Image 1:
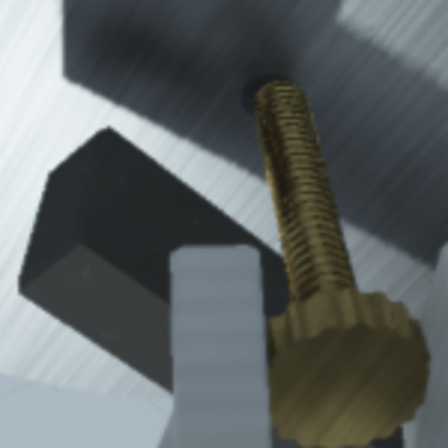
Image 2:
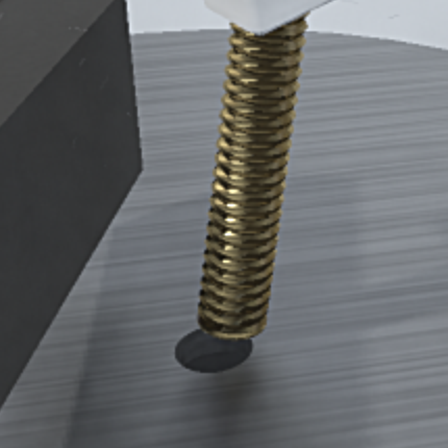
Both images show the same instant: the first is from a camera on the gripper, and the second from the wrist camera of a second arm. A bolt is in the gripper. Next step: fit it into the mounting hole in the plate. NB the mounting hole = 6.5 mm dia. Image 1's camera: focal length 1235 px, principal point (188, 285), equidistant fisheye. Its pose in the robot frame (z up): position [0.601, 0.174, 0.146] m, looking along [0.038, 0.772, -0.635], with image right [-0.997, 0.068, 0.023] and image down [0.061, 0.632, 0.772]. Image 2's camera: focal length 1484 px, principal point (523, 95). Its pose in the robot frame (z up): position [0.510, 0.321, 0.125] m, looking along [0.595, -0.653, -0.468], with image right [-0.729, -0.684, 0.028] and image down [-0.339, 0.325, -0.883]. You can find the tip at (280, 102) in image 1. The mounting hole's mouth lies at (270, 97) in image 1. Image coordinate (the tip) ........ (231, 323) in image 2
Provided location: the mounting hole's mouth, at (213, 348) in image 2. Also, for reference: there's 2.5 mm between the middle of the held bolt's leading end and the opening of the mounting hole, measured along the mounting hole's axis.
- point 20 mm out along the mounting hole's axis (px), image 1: (284, 234)
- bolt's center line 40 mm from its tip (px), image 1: (341, 368)
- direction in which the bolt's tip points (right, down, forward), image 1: [-0.07, -0.65, 0.76]
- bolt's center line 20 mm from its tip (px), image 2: (258, 108)
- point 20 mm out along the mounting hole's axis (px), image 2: (196, 143)
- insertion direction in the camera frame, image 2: [-0.03, 0.88, 0.47]
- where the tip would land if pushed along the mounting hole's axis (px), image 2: (233, 346)
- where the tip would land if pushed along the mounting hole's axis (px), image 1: (278, 87)
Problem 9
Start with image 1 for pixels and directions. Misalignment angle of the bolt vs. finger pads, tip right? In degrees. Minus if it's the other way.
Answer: -3
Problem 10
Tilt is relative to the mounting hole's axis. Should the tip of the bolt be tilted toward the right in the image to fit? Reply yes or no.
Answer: yes
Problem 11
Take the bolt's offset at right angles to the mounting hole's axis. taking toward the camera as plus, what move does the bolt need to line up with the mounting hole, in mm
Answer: -1.3 mm
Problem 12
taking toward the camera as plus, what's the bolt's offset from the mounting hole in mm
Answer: +1.3 mm
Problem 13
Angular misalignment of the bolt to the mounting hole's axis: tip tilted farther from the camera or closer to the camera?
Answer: farther
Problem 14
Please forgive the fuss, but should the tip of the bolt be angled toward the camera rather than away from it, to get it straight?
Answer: Yes
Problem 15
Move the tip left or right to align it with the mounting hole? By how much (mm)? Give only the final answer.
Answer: left, 1.0 mm
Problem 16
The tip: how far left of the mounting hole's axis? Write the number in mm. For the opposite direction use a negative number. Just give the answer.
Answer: -1.0
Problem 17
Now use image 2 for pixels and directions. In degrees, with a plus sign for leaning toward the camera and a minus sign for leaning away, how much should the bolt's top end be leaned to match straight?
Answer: +3°
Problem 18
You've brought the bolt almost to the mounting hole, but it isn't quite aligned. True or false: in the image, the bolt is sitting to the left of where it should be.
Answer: False
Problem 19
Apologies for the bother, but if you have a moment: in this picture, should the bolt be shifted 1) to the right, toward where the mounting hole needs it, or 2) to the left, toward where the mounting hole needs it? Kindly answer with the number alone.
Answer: 2
